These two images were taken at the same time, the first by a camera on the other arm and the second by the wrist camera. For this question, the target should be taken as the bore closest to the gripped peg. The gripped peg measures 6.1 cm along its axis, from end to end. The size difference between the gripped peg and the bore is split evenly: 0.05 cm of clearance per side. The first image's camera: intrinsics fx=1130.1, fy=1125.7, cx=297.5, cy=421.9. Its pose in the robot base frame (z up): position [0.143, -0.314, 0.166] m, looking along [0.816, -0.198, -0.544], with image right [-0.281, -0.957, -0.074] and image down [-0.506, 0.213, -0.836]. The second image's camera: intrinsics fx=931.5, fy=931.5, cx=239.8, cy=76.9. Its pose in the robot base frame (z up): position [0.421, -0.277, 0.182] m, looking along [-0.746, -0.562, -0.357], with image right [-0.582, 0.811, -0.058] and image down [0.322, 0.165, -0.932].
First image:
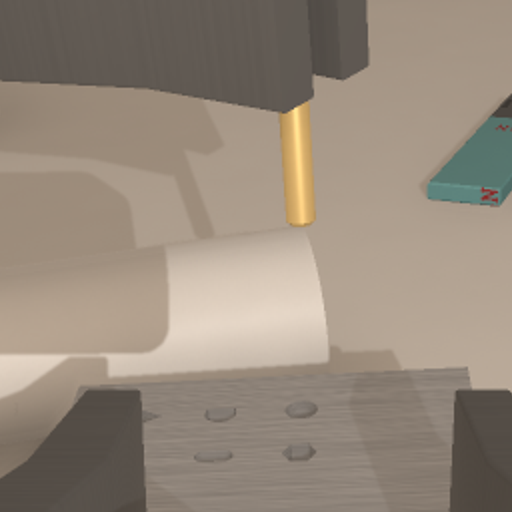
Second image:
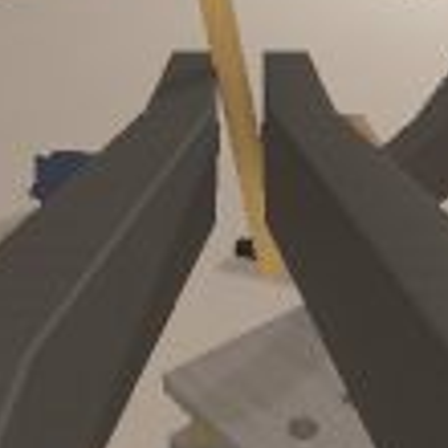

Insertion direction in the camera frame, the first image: [0.07, 0.84, 0.54]
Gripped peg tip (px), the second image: (273, 272)
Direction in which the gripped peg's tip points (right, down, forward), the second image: [0.18, 0.88, 0.43]
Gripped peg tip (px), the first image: (301, 224)
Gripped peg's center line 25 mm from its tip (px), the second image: (247, 149)
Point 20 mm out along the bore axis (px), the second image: (298, 338)
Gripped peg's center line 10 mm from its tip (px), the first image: (297, 162)
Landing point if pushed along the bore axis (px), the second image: (281, 428)
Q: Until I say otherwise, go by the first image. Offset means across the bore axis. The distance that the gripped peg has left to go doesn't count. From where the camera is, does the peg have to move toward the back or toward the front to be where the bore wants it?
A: front
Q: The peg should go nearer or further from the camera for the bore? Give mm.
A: Nearer, 2.9 mm.
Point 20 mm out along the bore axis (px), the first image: (292, 308)
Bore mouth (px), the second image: (302, 428)
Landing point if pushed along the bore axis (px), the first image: (315, 399)
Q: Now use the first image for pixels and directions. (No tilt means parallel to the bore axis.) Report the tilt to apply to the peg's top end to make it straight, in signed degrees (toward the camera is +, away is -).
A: +9°
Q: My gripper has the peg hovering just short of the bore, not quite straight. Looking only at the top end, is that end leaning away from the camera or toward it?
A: Away from the camera.
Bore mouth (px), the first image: (301, 409)
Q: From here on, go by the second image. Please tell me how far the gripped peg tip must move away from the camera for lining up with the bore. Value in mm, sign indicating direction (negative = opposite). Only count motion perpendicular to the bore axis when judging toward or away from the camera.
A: 0.0
